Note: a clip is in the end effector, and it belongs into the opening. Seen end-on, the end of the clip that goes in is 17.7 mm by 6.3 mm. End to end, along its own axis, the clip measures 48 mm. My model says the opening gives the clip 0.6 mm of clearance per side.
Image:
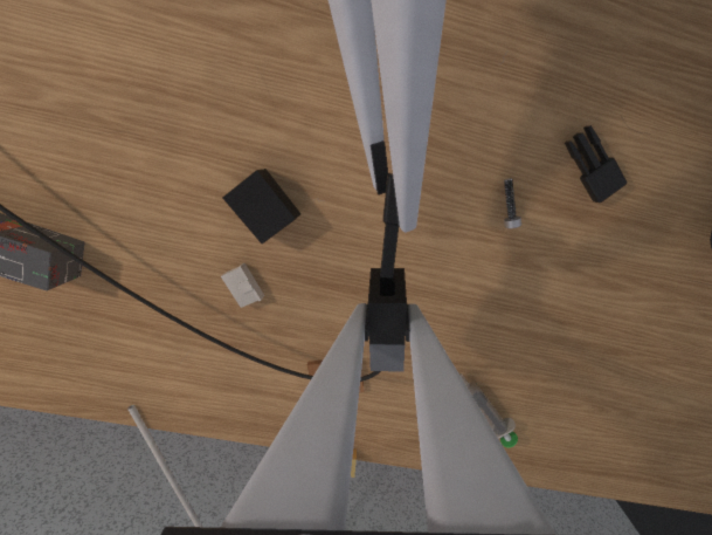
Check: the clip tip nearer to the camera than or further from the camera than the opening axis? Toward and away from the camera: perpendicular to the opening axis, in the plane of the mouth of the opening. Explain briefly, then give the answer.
Tip at (386, 272), opening at (387, 284)
Gap along the axis ≈ 3.2 mm
Pushed straight in, it lands at (386, 277)
Its miss has a component of 6.6 px further from the camera
Scale that way ≈ 1.15 px/mm
Offset = 6.6 / 1.15 = 5.7 mm
Final answer: further
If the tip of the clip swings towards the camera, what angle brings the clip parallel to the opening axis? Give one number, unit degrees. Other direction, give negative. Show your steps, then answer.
If it were straight, the clip would be seen about 56° from end-on
It's seen about 72° from end-on
Its back end leans 72 - 56 = 16° further from the camera, so its tip points nearer to the camera
Final answer: -16
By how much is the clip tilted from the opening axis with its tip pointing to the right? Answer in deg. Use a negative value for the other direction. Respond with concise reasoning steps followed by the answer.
Tip at (386, 272)
30 mm back along its center line: (393, 213)
If it were straight, that would be at (386, 218)
The difference has a component of 6.5 px to the right
At about 2.13 px/mm, that's 6.5 / 2.13 = 3.1 mm
Its back end leans asin(3.1 / 30) = 6° that way, so its tip points to the left
Final answer: -6
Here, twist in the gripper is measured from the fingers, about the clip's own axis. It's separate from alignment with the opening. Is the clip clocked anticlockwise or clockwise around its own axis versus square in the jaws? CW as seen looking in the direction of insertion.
clockwise
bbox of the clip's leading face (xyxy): [380, 267, 393, 278]
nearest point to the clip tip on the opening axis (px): (387, 279)
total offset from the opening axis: 5.7 mm
